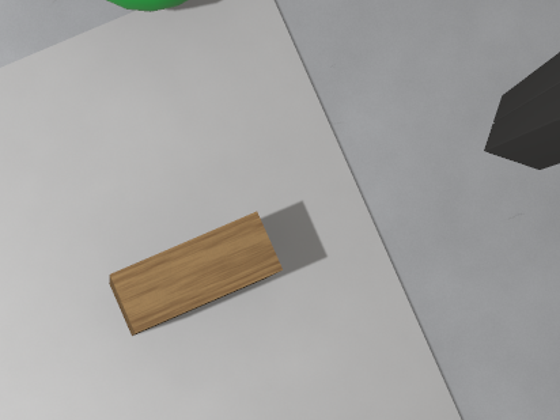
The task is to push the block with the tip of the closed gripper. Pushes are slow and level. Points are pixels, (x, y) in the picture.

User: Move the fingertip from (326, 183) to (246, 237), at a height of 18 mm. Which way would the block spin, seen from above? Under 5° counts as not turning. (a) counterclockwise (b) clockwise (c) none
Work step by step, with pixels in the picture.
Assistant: In the picture, it goes mostly left.
The center of mass is at (191, 277).
The push's line passes through the center of mass.
Pushing left, through the center of mass, slides it with almost no turn.
Answer: c
